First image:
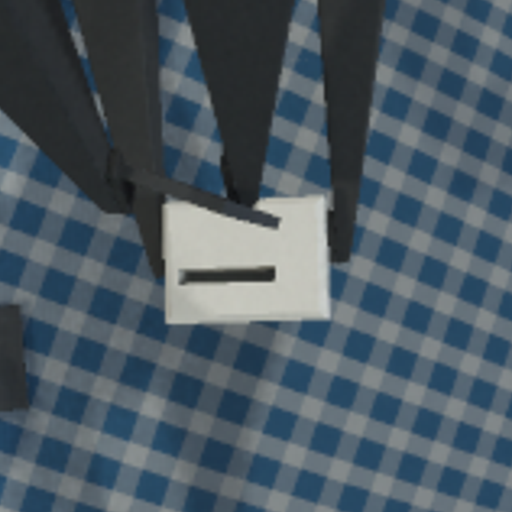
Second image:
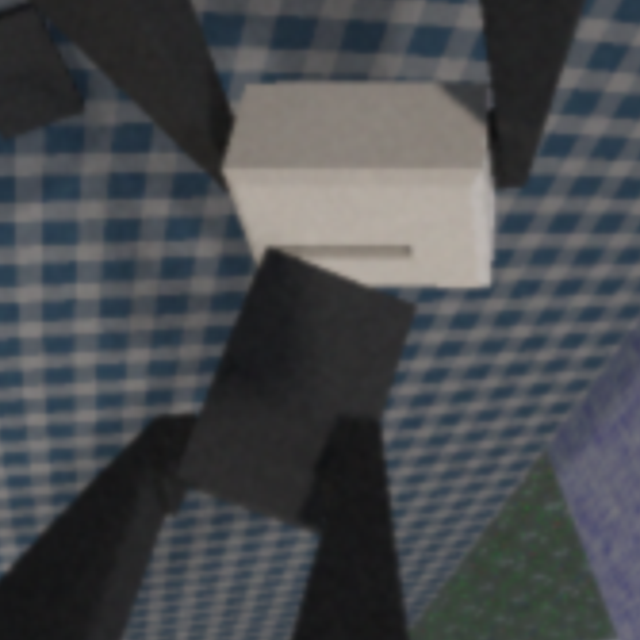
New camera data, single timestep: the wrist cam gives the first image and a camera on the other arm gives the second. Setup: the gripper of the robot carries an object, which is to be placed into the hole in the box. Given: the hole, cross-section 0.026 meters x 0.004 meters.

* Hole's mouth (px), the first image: (226, 275)
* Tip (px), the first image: (233, 207)
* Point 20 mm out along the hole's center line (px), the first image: (213, 271)
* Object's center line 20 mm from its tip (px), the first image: (204, 198)
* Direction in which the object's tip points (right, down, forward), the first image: [0.21, -0.05, 0.98]
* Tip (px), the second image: (340, 279)
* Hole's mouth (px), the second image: (339, 251)
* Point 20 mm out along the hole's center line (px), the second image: (324, 348)
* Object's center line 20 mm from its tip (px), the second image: (300, 391)
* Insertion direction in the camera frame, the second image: [0.00, -0.86, 0.52]
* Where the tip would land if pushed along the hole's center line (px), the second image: (353, 195)
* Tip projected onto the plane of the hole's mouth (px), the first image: (243, 215)

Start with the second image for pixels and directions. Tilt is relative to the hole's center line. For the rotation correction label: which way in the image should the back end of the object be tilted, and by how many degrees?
Right, 10°

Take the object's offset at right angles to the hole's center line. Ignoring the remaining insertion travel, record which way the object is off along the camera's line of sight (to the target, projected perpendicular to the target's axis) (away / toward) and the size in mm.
Toward, 16 mm

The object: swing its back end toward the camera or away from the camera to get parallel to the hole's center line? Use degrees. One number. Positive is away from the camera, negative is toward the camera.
-4

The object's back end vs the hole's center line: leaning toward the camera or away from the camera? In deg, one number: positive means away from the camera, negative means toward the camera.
4

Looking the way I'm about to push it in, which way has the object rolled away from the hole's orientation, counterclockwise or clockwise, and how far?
Clockwise, 23°.

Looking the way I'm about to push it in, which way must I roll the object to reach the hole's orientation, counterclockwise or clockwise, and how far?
Counterclockwise, 23°.

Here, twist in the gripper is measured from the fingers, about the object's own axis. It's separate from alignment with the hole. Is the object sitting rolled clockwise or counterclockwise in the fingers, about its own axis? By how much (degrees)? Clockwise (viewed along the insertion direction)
23° clockwise
